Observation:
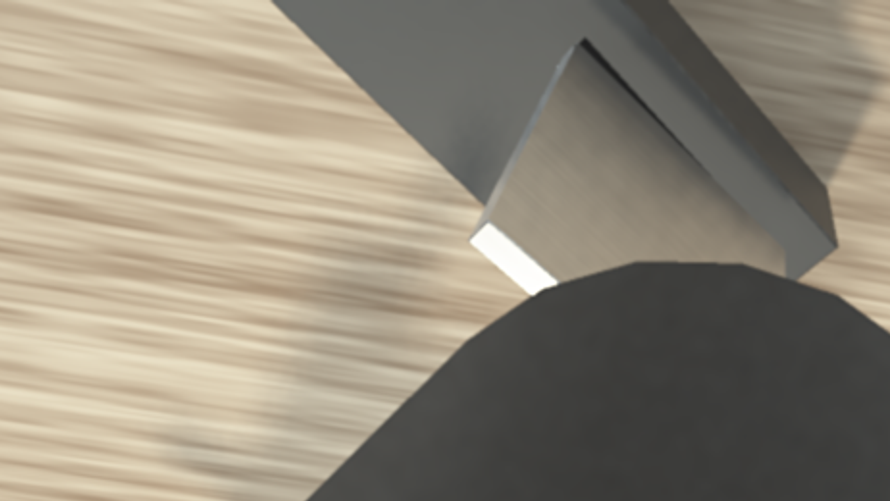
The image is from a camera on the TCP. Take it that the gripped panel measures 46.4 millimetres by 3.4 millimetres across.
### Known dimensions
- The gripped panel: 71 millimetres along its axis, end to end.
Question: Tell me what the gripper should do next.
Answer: Roll the gripped panel 3° clockwise, as seen from its rear end. Move the gripped panel 3.3 mm away from the viewer. Then slide it straight in.
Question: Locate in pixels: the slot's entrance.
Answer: (676, 158)
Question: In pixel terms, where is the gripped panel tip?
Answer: (679, 157)
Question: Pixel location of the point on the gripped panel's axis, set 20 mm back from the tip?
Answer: (670, 203)
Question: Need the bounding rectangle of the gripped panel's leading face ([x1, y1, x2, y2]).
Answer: [562, 41, 784, 261]
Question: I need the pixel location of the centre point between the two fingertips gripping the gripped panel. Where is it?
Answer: (653, 332)
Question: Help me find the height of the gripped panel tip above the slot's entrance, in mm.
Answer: 9.6 mm
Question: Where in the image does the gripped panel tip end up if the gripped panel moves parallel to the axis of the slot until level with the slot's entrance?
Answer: (681, 139)
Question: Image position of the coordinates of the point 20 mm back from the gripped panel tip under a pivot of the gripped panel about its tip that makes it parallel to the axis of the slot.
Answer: (674, 202)
